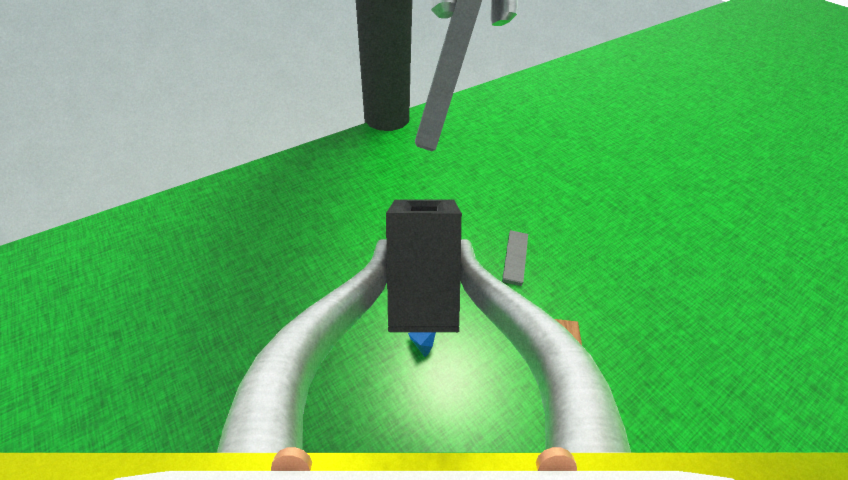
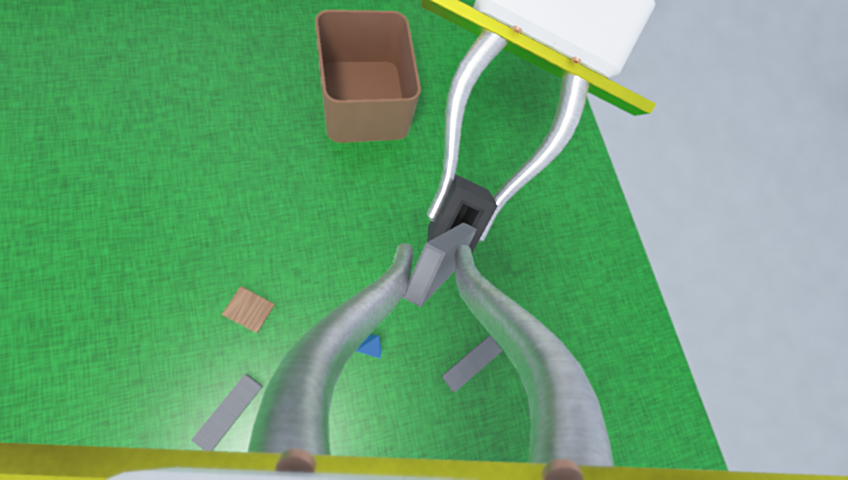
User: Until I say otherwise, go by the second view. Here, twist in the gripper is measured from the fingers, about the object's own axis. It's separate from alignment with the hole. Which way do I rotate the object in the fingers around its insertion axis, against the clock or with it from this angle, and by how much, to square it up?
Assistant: Against the clock, 23°
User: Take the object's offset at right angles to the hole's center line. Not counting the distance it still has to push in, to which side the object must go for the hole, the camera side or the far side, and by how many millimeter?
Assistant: To the camera side, 2.2 mm.
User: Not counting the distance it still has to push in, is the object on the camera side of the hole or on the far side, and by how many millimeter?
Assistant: On the far side, 2.2 mm.
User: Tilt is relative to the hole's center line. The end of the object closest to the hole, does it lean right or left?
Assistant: It leans right.
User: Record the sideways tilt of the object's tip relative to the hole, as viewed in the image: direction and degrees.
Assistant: Right, 12°
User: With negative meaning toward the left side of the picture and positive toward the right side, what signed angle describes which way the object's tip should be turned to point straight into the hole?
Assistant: -12°
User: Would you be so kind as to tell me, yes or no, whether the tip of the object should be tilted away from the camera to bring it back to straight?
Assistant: No
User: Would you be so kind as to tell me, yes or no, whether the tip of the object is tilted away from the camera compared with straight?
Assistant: Yes
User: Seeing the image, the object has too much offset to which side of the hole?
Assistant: The left
